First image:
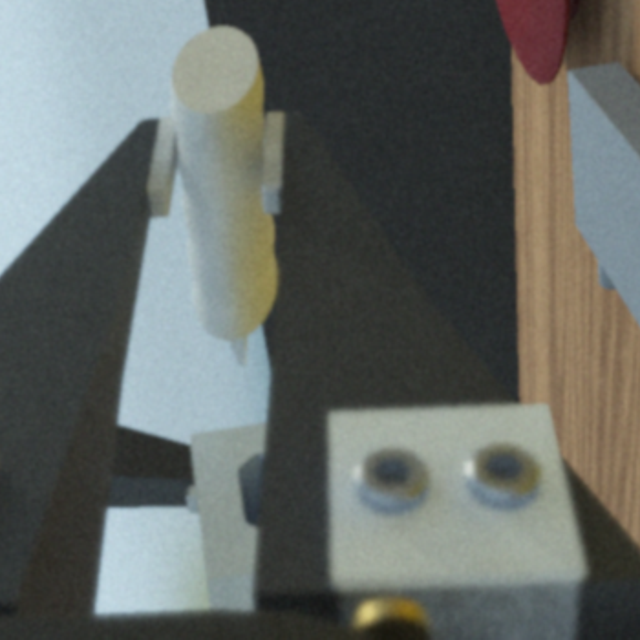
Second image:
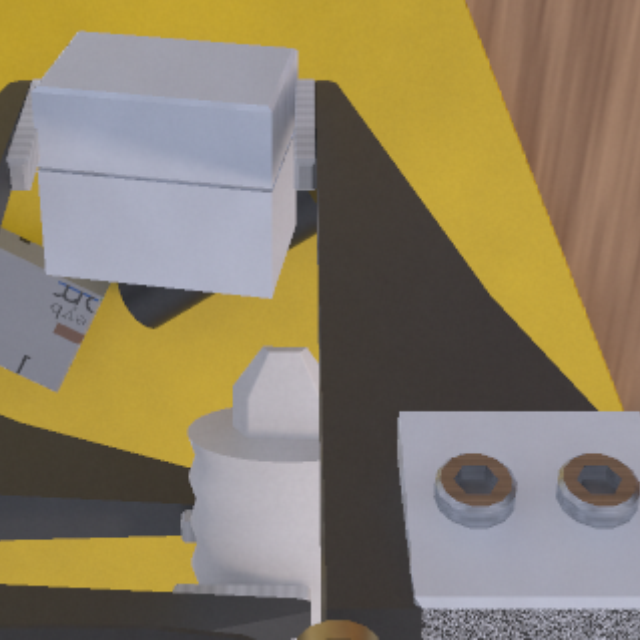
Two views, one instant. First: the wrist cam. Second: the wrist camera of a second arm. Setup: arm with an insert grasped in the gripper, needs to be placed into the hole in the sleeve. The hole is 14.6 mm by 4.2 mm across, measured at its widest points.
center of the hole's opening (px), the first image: [256, 493]
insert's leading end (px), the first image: [242, 354]
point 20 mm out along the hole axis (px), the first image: [245, 381]
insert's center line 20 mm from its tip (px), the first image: [231, 237]
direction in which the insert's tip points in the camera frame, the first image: [0.03, 0.86, 0.51]
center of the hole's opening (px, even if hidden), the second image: [174, 249]
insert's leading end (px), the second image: [284, 349]
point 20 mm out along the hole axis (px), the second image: [179, 384]
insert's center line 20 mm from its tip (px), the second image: [283, 476]
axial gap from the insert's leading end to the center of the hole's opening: 13.3 mm
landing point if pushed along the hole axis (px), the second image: [285, 257]
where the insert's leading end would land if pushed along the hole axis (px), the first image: [248, 424]

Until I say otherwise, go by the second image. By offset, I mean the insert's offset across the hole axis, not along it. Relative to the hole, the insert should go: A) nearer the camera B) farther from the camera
B

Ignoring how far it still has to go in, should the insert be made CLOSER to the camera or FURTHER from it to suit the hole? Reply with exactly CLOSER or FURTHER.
FURTHER

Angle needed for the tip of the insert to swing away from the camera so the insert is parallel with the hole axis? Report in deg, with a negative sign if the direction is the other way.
0

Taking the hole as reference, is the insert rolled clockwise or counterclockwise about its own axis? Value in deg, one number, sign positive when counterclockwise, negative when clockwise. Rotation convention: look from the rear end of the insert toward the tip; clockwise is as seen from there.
-9
